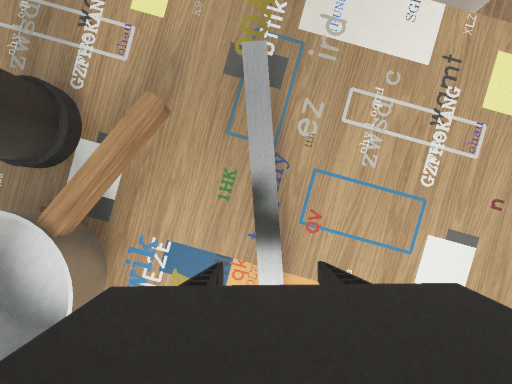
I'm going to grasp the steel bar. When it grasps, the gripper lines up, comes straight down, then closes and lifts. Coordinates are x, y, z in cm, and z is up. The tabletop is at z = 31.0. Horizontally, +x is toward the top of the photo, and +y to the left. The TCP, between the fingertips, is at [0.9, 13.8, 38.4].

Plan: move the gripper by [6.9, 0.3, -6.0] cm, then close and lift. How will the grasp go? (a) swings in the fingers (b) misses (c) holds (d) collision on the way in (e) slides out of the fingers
c
